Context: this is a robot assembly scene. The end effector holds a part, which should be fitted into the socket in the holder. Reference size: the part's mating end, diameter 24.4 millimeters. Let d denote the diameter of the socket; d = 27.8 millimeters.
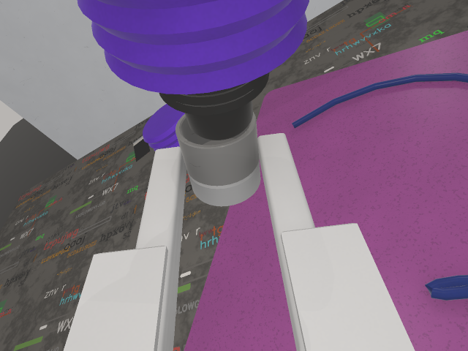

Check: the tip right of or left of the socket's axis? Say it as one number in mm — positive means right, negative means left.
2.3
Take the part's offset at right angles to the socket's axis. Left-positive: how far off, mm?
-2.3 mm
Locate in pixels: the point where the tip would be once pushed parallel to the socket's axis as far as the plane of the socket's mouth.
(222, 127)
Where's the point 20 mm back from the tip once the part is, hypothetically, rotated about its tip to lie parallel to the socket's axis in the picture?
(211, 65)
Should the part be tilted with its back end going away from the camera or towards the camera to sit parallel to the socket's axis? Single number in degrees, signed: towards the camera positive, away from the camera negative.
-11
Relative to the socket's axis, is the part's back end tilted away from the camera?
No
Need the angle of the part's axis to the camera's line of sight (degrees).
46
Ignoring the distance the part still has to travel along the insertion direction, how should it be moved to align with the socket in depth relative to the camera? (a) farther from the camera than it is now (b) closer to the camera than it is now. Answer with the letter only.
a
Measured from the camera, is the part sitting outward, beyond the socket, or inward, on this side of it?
Inward
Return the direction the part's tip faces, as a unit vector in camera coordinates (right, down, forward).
[0.11, 0.58, 0.81]
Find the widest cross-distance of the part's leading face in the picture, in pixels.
62
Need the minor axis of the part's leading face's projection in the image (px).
43
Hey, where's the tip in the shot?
(220, 116)
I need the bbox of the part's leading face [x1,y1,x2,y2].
[190, 96, 251, 140]
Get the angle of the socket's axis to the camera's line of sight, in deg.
56
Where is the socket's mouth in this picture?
(215, 122)
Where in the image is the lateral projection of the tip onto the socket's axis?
(213, 111)
